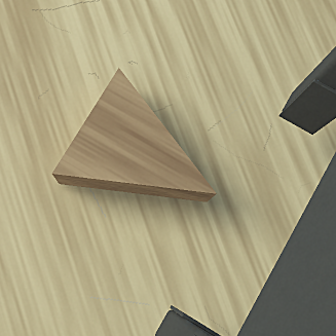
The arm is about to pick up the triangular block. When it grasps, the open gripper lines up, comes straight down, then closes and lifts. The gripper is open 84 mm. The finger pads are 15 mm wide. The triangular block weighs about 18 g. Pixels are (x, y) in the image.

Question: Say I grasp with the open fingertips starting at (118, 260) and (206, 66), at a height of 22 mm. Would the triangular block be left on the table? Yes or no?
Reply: Yes
